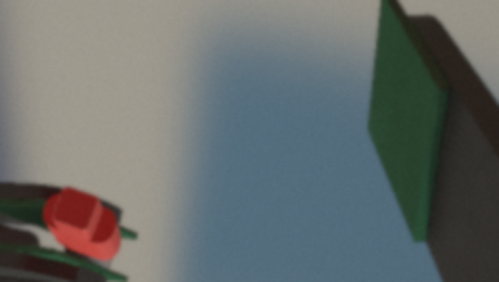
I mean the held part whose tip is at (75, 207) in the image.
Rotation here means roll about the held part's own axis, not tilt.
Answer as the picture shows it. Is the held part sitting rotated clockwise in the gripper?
yes
